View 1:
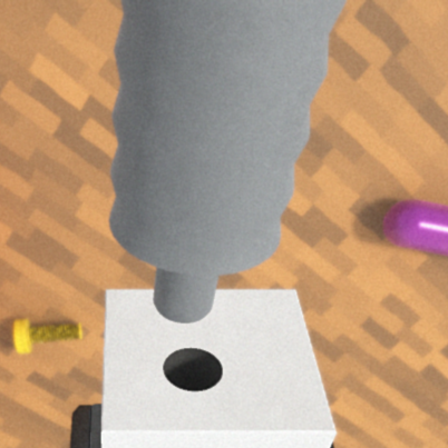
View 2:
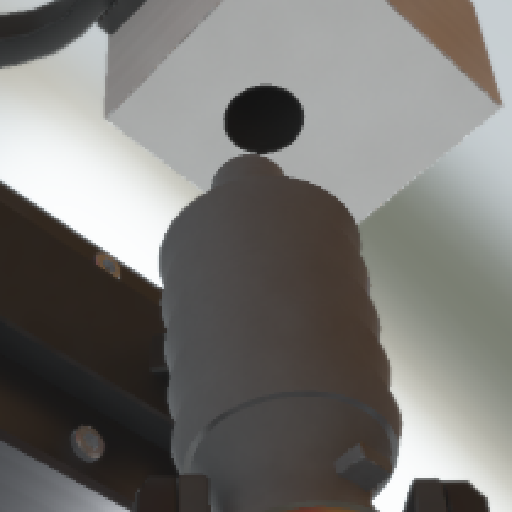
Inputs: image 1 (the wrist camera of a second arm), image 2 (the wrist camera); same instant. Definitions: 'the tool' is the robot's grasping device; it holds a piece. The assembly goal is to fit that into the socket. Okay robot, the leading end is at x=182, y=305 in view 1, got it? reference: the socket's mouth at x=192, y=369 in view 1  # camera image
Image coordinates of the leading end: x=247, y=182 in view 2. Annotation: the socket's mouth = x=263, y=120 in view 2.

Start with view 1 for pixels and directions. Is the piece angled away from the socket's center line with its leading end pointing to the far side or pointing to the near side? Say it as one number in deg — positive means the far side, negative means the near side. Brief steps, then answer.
If it were straight, the piece would be seen about 49° from end-on
It's seen about 51° from end-on
Its tail end leans 51 - 49 = 2° to the far side, so its leading end points to the near side
Final answer: -2

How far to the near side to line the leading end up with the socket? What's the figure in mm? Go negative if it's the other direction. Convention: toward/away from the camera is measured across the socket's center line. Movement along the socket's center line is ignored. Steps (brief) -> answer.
View 1: leading end at x=182, y=305, socket at x=192, y=369
View 2: leading end at x=247, y=182, socket at x=263, y=120
Let g be the gap along the axis, d the offset away from view 1's camera, and s the offset to the right in view 1
s ≈ -2.3 mm
In view 1 it looks 7.5 mm out along the axis: 0.68 g + 0.73 d + 0.01 s = 7.5
In view 2 it looks 5.6 mm out along the axis: 0.56 g - 0.45 d + 0.69 s = 5.6
Solving: g = 12.1 mm, d = -0.9 mm
Final answer: -0.9
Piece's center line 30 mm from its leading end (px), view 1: x=223, y=29
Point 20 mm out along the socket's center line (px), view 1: x=208, y=248
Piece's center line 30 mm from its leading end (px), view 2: x=281, y=407
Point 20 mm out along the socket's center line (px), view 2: x=274, y=244
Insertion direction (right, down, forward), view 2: [0.00, -0.76, 0.65]
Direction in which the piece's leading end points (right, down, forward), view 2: [-0.05, -0.77, 0.64]
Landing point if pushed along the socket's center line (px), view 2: x=243, y=110
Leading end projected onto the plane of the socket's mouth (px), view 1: x=175, y=372

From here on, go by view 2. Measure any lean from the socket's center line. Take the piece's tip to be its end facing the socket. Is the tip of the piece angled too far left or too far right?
Too far left

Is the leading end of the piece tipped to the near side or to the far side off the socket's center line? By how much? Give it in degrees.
Near side, 1°
